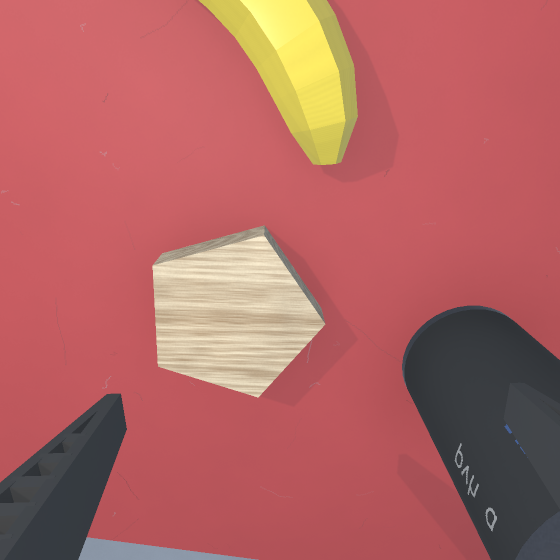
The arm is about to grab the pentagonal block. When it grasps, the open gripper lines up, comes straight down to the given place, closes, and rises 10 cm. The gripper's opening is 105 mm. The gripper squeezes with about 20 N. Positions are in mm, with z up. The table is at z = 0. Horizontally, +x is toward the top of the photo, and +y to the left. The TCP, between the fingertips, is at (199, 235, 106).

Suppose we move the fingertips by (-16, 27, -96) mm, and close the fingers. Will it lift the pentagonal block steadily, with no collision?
Yes

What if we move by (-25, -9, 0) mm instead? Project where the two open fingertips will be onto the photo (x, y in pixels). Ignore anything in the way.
(166, 481) and (524, 471)

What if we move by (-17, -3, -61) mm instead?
(182, 355) and (435, 348)

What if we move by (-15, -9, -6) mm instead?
(166, 441) and (517, 431)
